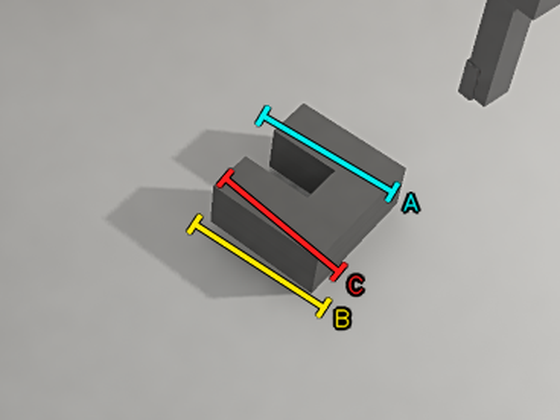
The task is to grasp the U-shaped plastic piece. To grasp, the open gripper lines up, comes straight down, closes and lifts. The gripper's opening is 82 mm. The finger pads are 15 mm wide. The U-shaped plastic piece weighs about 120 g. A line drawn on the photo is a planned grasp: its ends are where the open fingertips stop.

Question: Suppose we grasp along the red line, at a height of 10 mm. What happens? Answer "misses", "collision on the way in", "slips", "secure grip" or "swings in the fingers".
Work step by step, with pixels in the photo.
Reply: Open fingertips: [225, 178] and [338, 271]
Way in: clear.
The fingers overlap it by 21 mm from their tips.
Width at the pads: 68 mm
Once gripped, the pads press on it head-on.
Weight: about 120 g
Center of mass: [312, 198], 21 mm horizontally from the middle of where it's gripped
The pads can hold that.
Answer: secure grip
